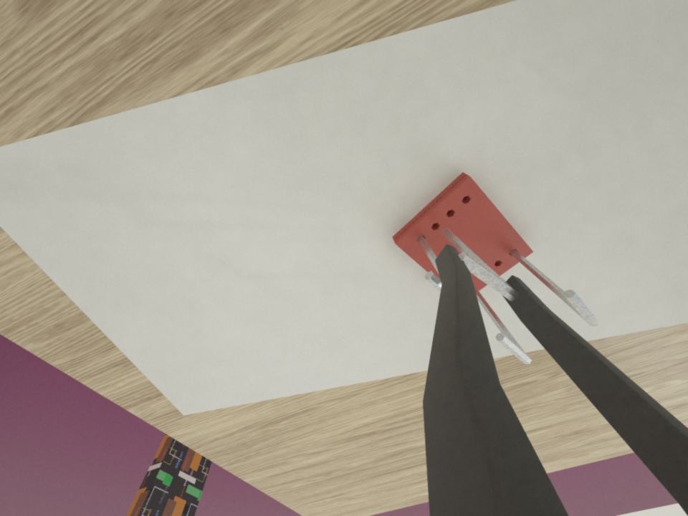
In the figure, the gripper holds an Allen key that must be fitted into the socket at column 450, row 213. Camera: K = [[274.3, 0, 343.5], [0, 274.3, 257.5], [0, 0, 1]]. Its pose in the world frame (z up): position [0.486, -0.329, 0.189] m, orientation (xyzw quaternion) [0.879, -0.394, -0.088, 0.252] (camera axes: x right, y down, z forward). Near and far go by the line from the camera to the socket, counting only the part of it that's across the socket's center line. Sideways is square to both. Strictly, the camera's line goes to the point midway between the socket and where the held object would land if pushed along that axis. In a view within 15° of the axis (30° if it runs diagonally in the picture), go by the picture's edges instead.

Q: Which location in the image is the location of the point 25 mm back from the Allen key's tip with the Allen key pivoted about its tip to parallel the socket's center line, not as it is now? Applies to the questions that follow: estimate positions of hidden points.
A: [460, 248]
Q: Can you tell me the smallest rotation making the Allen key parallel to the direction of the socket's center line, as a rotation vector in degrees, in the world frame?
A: [6, -3, 0]
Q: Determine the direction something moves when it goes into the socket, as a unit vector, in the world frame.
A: [0.00, 0.00, -1.00]
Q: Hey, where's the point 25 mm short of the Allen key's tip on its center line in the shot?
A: [459, 244]
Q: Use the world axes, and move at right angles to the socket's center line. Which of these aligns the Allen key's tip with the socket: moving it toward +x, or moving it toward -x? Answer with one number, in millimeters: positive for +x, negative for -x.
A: +10
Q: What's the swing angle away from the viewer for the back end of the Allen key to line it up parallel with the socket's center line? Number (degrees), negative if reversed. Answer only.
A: +7
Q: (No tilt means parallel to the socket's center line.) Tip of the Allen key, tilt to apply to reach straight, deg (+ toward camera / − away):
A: 7°
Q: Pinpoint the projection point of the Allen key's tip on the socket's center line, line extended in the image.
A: [457, 220]
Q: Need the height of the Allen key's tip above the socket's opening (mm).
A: 11 mm
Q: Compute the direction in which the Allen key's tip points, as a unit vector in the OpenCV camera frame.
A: [0.00, -0.41, 0.91]
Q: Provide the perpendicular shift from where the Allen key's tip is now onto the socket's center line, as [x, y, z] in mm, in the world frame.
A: [10.3, 0.4, 0.0]
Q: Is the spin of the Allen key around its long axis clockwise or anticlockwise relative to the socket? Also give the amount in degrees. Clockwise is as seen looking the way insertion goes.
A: Can't tell exactly from this view: somewhere between 24° clockwise and 13° anticlockwise. A closer look or another angle would help.
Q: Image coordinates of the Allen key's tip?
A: [445, 230]
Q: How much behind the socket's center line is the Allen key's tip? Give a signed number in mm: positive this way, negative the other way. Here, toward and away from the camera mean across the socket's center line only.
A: +1
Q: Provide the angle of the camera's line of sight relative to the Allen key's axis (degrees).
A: 27°
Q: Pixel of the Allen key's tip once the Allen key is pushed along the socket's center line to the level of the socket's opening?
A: [439, 224]
